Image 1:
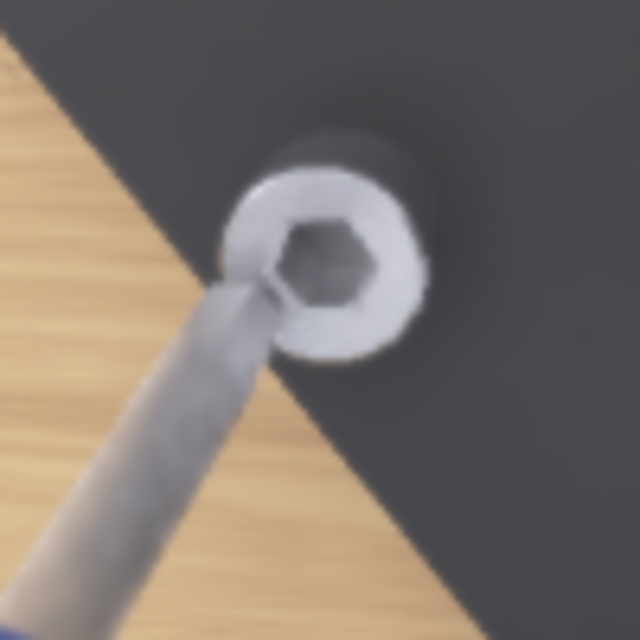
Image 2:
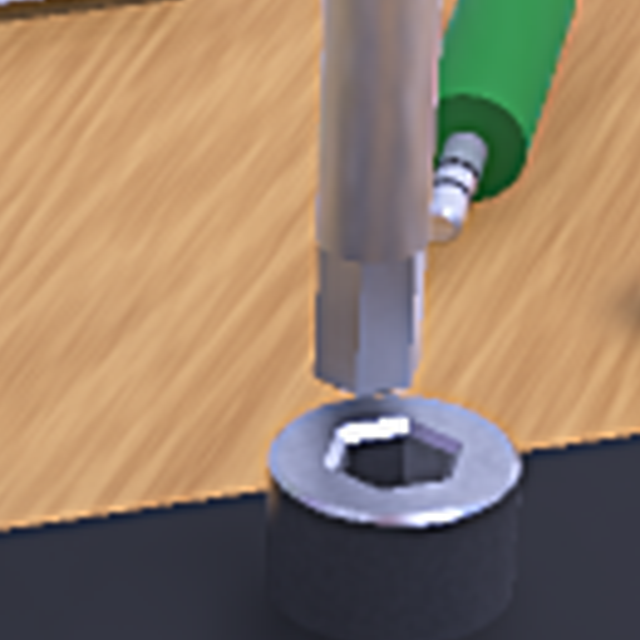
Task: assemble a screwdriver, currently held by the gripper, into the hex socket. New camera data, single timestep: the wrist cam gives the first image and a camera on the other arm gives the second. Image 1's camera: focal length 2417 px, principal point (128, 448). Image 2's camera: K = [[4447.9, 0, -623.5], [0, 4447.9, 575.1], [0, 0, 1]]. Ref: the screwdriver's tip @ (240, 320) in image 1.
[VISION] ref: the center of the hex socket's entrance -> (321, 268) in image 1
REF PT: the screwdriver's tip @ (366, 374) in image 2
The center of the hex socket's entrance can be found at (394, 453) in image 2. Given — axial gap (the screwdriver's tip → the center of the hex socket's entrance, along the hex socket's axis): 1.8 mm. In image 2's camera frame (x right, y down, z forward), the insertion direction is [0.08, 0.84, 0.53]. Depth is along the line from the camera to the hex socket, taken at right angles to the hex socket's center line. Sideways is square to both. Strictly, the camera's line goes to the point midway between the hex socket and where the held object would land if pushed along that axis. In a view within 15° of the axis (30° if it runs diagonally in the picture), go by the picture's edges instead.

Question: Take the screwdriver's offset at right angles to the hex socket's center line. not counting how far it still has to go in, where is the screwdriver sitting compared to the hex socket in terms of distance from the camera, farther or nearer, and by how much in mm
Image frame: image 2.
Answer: farther, 6.7 mm

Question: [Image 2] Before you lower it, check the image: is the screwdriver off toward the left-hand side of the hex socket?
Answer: Yes

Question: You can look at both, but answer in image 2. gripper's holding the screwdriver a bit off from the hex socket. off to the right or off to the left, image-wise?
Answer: to the left
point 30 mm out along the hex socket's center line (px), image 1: (226, 438)
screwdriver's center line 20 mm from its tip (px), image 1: (172, 432)
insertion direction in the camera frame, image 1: [0.27, -0.42, 0.86]
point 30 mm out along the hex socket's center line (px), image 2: (414, 20)
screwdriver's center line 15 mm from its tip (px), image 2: (375, 165)
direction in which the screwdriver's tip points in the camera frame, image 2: [0.08, 0.84, 0.53]
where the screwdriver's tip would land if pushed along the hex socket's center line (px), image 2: (365, 398)
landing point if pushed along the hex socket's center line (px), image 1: (246, 311)

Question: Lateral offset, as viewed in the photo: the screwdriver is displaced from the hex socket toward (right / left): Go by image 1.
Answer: Left

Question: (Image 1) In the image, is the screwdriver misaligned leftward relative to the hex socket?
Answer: Yes

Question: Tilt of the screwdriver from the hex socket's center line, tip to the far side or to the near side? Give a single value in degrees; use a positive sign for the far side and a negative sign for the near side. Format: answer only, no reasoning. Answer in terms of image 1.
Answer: 0
